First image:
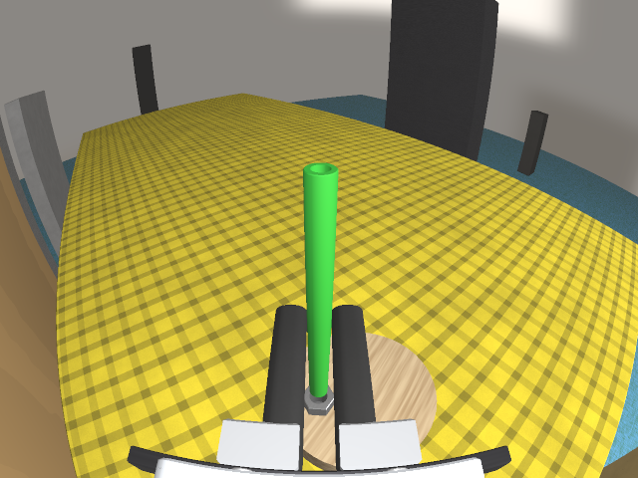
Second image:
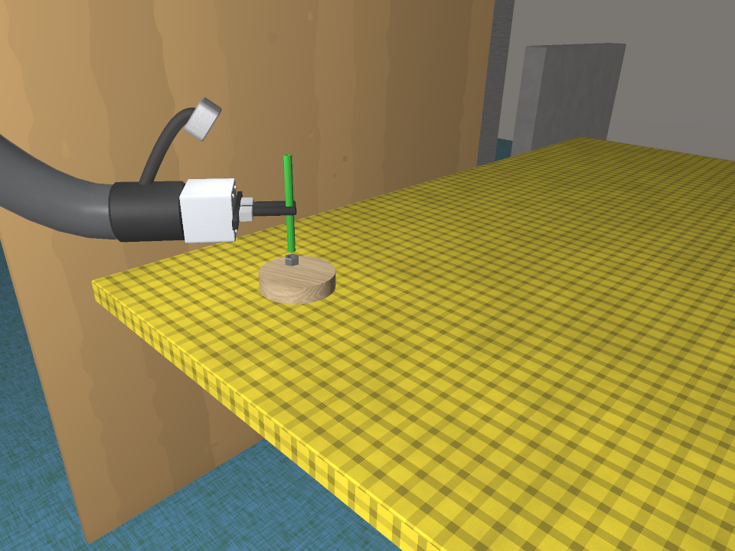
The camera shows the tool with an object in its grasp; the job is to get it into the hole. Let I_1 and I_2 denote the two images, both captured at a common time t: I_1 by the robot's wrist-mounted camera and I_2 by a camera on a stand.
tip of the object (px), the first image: [318, 389]
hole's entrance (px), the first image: [318, 395]
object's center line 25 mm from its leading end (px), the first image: [318, 365]
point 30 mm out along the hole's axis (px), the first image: [318, 368]
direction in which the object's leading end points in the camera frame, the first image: [-0.01, 0.82, 0.58]
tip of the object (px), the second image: [291, 250]
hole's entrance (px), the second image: [291, 256]
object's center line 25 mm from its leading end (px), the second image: [290, 231]
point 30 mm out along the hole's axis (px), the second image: [290, 233]
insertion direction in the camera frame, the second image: [-0.02, 0.90, 0.43]
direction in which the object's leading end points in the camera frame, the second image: [-0.02, 0.90, 0.43]
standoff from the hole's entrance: 7.6 mm
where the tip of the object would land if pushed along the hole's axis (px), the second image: [291, 256]
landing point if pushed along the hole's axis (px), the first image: [318, 395]
